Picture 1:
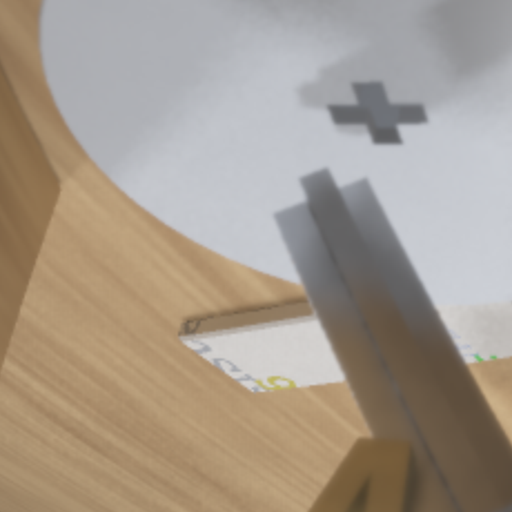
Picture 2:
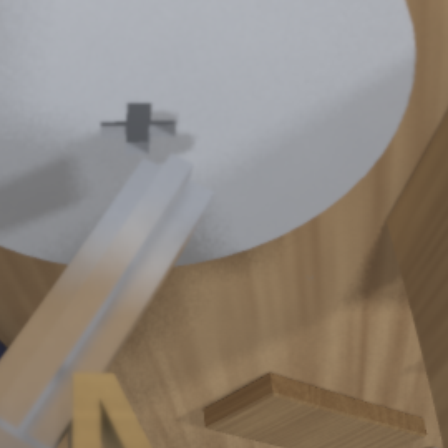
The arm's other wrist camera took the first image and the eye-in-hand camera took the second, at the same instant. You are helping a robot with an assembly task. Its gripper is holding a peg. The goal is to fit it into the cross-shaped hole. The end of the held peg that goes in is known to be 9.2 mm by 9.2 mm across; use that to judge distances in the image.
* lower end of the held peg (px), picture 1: (322, 205)
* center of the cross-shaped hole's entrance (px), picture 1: (377, 114)
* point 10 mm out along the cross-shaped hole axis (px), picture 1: (360, 201)
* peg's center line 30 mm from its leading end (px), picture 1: (458, 475)
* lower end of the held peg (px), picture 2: (176, 182)
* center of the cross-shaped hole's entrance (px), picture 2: (138, 129)
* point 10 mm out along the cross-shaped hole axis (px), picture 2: (142, 191)
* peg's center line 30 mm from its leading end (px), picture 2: (39, 387)
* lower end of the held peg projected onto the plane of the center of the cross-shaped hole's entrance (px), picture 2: (170, 122)
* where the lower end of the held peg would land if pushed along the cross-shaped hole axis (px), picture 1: (340, 122)

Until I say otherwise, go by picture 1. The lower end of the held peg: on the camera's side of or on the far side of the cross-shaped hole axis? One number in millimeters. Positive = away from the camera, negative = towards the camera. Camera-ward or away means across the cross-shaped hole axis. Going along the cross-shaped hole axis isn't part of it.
2.5

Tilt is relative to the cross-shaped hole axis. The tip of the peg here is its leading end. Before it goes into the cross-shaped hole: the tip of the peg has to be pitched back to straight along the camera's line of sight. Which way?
Toward the lens

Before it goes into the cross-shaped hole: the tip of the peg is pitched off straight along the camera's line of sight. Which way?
Away from the lens

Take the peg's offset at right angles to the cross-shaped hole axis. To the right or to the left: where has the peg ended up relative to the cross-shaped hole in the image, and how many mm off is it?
To the left, 3.3 mm

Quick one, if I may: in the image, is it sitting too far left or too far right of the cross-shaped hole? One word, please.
left

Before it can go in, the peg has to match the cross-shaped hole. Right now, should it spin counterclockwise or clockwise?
counterclockwise

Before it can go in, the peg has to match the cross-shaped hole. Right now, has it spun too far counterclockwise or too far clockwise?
clockwise
